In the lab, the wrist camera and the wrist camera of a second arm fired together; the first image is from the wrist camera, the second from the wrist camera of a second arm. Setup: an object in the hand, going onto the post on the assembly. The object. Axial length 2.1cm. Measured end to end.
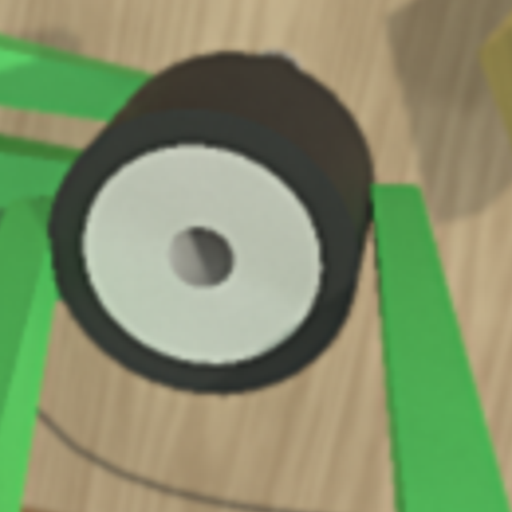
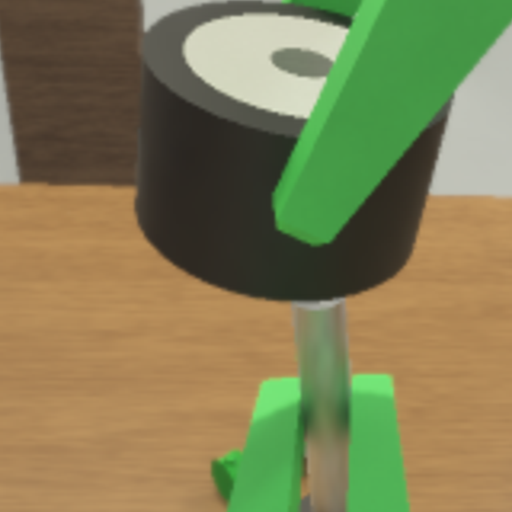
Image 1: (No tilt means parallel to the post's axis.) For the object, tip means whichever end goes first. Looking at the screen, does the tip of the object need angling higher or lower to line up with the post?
Lower

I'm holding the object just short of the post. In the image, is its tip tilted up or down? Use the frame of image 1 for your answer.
Up

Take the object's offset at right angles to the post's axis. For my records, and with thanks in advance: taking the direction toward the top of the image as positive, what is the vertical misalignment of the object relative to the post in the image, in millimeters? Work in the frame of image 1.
+4 mm

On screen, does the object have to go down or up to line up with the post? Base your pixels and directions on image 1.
Down

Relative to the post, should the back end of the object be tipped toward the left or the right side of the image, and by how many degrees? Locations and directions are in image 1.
Toward the right side, 8 degrees

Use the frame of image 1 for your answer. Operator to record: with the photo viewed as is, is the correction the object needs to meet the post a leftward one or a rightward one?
Leftward

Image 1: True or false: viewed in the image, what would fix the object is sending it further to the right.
False

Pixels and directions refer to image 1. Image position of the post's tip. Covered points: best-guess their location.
(237, 189)

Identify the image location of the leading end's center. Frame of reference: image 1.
(240, 178)

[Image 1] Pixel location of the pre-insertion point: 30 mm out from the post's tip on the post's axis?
(217, 251)

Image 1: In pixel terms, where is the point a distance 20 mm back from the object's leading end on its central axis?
(202, 255)

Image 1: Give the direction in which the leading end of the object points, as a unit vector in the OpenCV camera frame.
[0.12, -0.26, 0.96]

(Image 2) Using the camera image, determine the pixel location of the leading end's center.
(279, 217)

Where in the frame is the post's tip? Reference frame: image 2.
(318, 294)

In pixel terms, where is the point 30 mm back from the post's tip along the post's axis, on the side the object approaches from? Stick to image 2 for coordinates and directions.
(299, 65)

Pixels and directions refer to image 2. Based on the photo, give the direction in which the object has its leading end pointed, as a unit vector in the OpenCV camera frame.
[-0.21, 0.80, 0.55]

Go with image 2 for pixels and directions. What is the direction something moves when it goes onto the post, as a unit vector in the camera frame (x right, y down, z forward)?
[0.01, 0.88, 0.48]

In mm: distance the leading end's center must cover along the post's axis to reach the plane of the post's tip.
11 mm

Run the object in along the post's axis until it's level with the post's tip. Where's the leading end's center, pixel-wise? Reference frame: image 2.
(286, 293)

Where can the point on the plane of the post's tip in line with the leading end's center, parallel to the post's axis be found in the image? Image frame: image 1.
(246, 161)
